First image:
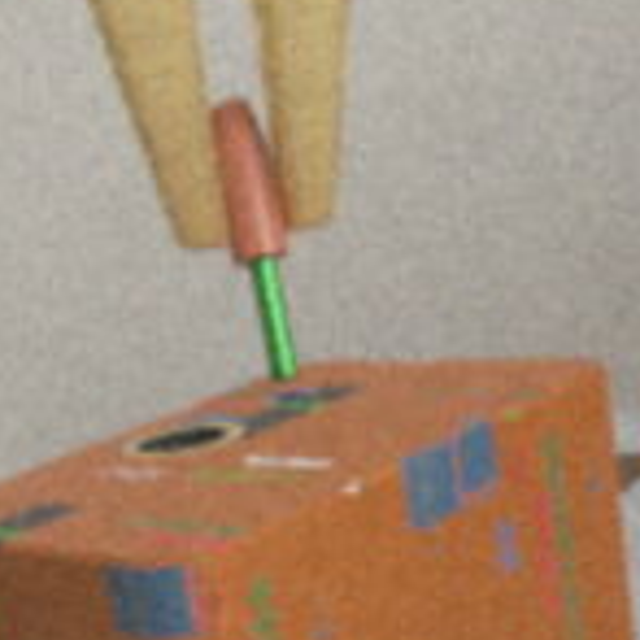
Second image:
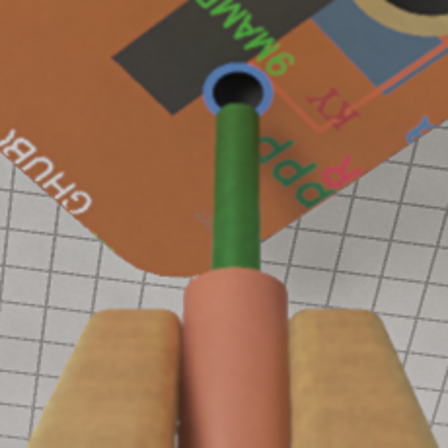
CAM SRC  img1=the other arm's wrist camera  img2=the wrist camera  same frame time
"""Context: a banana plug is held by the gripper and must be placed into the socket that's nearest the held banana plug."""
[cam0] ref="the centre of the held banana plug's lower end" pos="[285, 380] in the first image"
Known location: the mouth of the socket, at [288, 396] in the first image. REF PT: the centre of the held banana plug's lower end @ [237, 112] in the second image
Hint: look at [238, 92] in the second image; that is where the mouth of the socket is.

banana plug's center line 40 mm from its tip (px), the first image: [231, 111]
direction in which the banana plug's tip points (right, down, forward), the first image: [0.19, 0.98, -0.02]
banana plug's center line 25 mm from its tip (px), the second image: [234, 380]
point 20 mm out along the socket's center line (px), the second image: [234, 241]
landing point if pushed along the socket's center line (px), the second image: [238, 98]
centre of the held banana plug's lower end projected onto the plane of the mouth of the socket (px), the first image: [288, 395]
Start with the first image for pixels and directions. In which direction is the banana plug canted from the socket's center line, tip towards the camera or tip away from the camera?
towards
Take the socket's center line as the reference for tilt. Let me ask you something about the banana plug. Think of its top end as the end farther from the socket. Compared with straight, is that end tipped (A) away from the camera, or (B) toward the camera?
A
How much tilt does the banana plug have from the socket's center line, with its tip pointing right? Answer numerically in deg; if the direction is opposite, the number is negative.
2.5
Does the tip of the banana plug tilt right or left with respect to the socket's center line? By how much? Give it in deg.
right, 2.5 degrees
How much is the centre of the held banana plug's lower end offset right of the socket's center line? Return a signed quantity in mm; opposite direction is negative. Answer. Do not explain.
0
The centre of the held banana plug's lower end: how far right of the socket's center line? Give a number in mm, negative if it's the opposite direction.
0
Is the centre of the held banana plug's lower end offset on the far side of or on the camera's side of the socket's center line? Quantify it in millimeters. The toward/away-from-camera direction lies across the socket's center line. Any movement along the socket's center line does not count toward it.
far side, 1 mm
